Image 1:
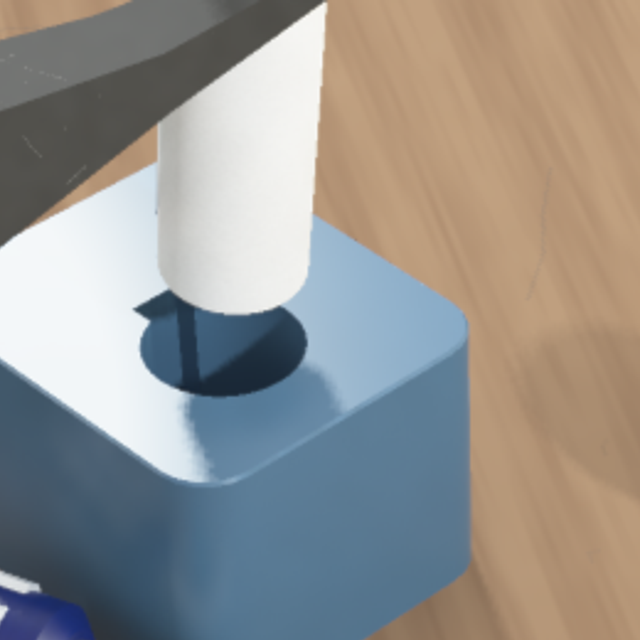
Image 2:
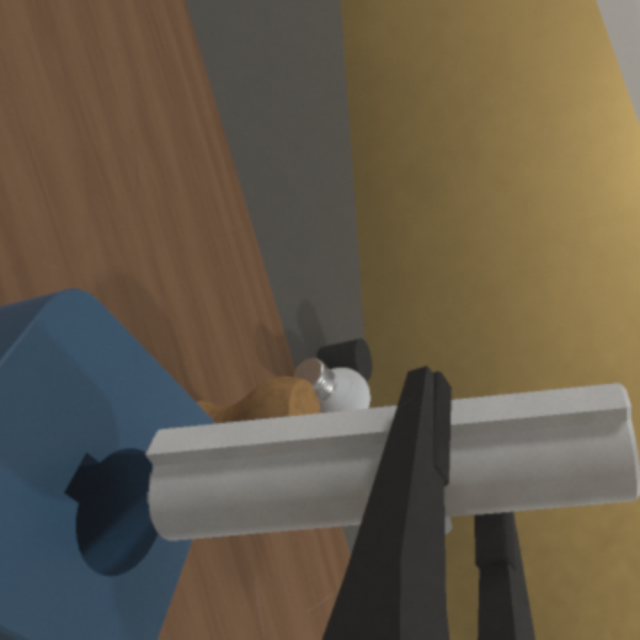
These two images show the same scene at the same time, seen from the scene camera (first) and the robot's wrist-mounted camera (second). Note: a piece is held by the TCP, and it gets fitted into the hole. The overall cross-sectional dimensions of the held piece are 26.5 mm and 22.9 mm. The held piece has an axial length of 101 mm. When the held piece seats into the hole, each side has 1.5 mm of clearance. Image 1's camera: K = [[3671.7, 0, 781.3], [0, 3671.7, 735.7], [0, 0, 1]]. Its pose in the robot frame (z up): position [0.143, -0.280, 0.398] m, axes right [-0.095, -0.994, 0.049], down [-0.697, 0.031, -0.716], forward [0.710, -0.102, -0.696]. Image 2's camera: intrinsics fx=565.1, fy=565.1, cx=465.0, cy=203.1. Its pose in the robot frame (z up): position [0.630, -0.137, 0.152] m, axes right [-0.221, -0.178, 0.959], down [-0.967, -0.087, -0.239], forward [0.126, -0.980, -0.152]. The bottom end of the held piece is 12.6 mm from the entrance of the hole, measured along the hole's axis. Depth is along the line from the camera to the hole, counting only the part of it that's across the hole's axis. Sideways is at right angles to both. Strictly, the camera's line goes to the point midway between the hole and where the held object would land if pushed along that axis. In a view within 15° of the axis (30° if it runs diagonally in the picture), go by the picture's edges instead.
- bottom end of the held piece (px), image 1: (232, 266)
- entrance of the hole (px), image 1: (223, 344)
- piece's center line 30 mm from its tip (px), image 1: (239, 116)
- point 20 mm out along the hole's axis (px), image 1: (216, 239)
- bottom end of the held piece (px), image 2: (177, 482)
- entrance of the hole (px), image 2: (124, 508)
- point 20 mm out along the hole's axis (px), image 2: (202, 494)
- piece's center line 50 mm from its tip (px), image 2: (392, 462)
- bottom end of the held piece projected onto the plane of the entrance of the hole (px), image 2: (129, 491)
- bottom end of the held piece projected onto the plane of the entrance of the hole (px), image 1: (237, 332)
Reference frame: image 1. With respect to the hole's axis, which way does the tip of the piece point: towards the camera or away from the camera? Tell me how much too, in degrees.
away, 6 degrees
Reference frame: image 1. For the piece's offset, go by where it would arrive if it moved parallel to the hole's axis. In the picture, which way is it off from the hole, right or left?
right
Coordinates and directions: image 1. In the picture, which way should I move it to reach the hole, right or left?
left
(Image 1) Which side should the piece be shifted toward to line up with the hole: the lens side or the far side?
the lens side
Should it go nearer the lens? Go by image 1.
Yes
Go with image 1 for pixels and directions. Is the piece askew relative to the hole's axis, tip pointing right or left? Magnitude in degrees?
left, 5 degrees
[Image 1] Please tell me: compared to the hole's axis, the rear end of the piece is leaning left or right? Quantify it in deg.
right, 5 degrees
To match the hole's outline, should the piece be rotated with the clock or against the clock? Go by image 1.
against
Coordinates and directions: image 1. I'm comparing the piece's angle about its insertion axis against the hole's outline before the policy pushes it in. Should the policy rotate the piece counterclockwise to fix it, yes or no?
Yes.
